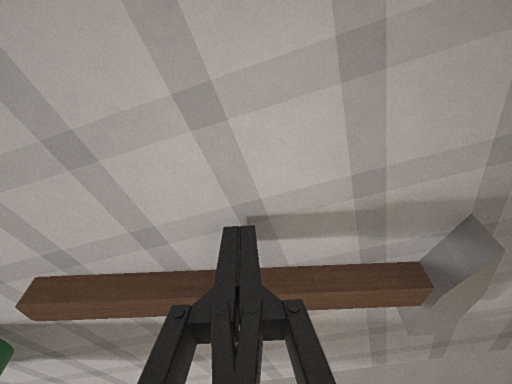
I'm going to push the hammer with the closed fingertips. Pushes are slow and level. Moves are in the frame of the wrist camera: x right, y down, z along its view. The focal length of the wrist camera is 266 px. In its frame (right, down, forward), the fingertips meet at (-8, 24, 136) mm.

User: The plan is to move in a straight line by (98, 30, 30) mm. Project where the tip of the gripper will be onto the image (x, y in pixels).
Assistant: (400, 279)

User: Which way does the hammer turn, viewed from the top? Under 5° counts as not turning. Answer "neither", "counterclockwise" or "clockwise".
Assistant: counterclockwise
